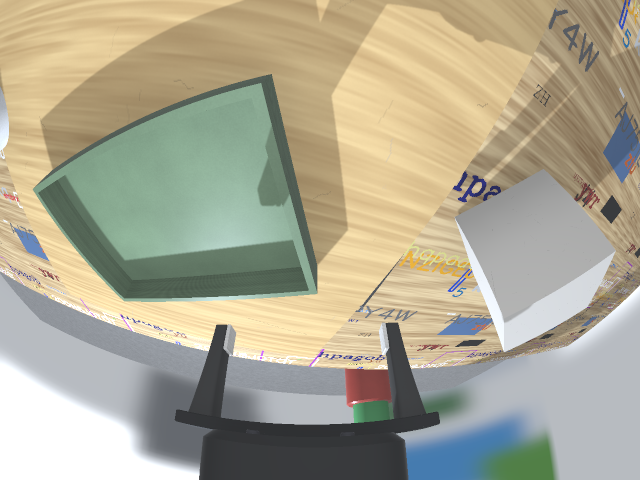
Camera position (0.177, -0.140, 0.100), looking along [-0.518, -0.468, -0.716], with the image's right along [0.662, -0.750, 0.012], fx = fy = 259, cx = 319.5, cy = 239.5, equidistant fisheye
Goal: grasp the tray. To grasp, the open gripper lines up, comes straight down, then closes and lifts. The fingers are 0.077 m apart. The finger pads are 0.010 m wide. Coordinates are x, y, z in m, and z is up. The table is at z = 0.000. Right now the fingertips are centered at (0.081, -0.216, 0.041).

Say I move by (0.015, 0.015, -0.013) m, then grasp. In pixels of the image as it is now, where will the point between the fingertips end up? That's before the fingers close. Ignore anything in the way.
(301, 286)

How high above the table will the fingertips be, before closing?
0.028 m

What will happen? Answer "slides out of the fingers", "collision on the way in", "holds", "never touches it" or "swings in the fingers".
never touches it

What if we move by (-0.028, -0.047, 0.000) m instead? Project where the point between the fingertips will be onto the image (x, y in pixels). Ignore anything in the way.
(333, 361)
